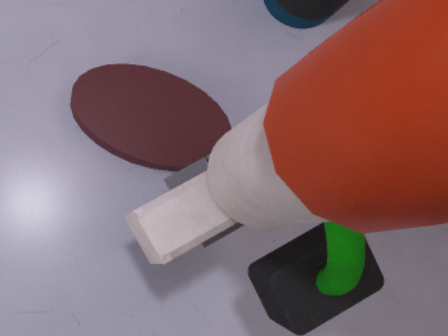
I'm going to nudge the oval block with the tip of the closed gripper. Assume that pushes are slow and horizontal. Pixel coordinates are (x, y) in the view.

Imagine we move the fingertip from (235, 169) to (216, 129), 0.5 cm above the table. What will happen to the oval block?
It slides, and turns counterclockwise by about 15° (seen from above).

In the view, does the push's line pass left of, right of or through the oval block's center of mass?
Right of it

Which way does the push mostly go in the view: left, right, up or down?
up
